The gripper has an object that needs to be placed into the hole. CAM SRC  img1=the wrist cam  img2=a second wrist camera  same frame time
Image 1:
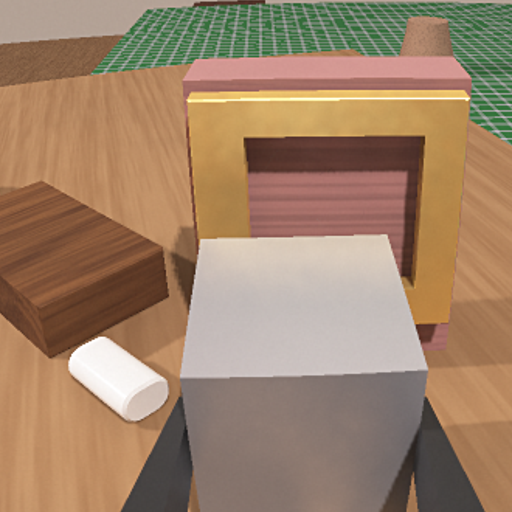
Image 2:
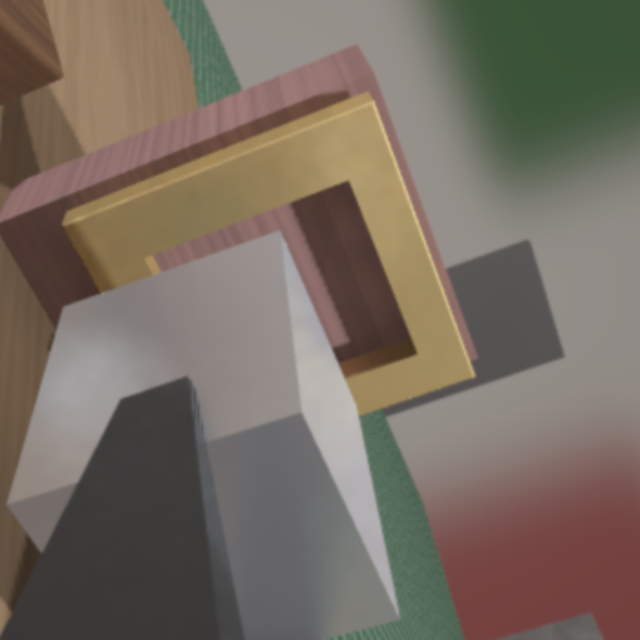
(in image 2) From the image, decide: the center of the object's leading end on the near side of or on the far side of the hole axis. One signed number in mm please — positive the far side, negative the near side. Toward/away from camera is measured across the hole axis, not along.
-6
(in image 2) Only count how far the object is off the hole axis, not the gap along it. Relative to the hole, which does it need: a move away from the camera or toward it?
away
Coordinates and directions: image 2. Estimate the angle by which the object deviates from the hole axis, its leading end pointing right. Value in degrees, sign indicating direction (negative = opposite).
0
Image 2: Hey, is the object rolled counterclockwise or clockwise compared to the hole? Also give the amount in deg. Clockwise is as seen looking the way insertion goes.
1° clockwise
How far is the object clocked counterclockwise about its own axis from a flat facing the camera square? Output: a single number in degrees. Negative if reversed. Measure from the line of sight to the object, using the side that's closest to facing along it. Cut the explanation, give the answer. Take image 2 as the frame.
23
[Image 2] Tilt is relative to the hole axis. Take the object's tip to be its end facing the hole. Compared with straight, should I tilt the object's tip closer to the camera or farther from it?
Farther from the camera.
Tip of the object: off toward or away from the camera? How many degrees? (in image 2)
Toward, 3°
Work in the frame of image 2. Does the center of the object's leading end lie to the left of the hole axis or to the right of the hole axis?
Left
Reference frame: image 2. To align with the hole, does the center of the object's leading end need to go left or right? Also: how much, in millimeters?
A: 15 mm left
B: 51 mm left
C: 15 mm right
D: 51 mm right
C
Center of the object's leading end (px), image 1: [294, 312]
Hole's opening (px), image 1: [334, 218]
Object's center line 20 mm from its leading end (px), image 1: [298, 367]
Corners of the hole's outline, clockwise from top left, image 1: [243, 137], [425, 135], [414, 289], [251, 291]
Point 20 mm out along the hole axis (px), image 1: [337, 256]
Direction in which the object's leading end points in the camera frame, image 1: [-0.05, -0.43, 0.90]
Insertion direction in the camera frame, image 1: [0.00, -0.41, 0.91]
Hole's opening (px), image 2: [284, 307]
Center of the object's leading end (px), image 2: [214, 357]
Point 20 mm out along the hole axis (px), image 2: [291, 361]
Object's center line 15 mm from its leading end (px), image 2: [213, 412]
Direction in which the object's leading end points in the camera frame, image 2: [0.00, -0.46, 0.89]
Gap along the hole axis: 26 mm
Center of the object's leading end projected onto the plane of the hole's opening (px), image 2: [215, 288]
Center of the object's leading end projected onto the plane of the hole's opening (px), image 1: [295, 257]
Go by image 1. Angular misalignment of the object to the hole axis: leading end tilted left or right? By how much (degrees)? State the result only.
3° left
